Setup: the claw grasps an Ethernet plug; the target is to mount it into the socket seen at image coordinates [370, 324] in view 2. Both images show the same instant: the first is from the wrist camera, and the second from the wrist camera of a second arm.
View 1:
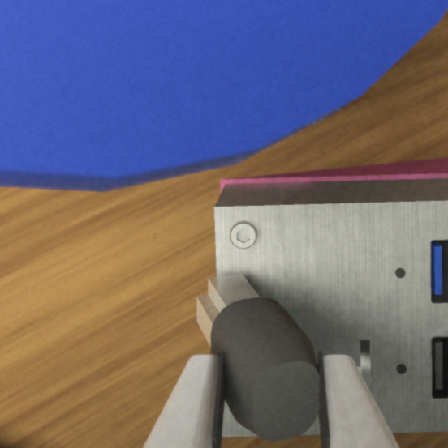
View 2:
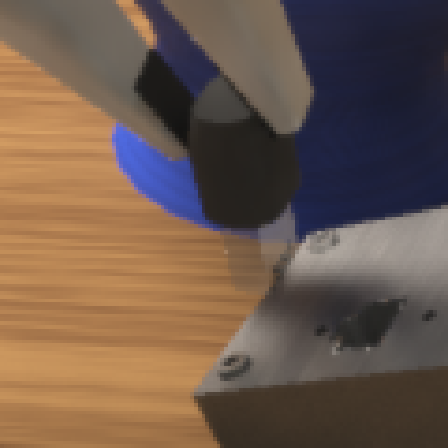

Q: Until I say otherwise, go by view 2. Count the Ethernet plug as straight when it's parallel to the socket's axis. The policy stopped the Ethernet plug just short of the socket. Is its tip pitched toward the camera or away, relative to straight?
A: Its tip is pitched away from the camera.

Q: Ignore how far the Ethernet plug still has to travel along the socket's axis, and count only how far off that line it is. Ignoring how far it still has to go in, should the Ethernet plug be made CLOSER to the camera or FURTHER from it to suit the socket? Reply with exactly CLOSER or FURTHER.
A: CLOSER

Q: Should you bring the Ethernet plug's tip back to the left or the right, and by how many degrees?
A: The right, 11°

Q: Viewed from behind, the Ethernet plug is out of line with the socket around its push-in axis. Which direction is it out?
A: Clockwise

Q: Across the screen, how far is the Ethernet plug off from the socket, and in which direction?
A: 11 mm to the left

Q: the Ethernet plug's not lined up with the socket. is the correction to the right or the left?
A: to the right
